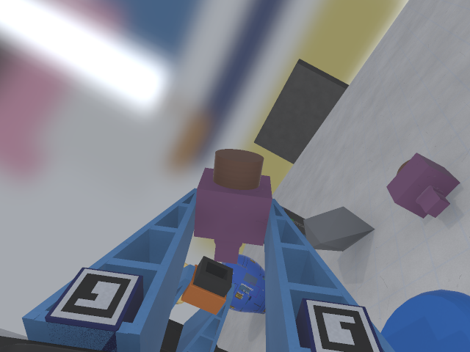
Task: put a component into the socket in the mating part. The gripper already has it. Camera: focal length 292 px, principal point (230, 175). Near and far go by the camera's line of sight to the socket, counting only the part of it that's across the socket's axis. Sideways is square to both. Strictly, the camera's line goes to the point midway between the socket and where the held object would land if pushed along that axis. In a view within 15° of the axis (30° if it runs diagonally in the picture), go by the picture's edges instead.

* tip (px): (226, 258)
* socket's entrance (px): (217, 270)
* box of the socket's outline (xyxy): [205, 261, 228, 280]
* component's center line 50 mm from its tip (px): (236, 177)
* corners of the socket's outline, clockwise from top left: (207, 261), (228, 270), (226, 280), (205, 271)
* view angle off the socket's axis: 50°
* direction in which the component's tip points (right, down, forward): [-0.11, 0.90, 0.43]
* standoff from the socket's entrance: 17.0 mm
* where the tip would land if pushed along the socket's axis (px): (212, 278)
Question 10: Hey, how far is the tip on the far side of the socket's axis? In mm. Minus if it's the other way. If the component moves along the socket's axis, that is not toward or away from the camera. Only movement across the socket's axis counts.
-7.5
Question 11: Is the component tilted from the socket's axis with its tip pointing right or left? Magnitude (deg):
right, 19°
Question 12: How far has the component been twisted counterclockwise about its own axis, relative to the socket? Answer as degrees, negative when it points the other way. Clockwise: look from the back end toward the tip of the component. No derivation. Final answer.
0
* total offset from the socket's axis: 7.5 mm
